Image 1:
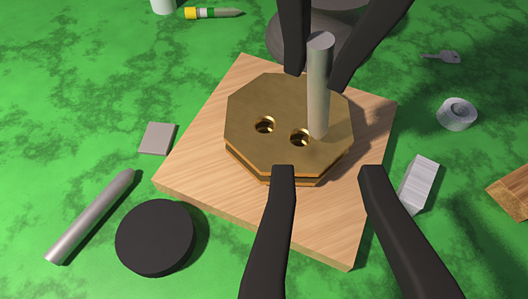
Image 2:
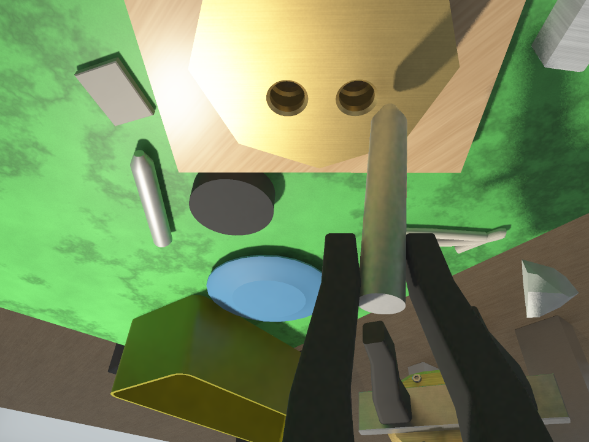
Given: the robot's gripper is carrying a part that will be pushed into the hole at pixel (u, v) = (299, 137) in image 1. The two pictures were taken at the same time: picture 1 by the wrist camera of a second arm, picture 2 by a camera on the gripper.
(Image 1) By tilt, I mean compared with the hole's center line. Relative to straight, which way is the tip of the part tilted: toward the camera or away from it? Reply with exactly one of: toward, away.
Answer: away
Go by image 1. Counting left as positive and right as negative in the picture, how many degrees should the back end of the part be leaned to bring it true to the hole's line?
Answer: -8°
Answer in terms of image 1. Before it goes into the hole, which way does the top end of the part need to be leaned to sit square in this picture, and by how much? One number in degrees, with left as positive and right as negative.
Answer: -8°
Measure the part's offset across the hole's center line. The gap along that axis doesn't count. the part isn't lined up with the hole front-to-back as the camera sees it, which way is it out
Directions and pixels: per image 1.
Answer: forward, toward the camera
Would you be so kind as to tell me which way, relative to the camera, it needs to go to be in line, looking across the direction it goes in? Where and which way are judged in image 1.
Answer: Away from the camera
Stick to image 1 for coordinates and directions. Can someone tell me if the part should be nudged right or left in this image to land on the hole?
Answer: It should be nudged left.
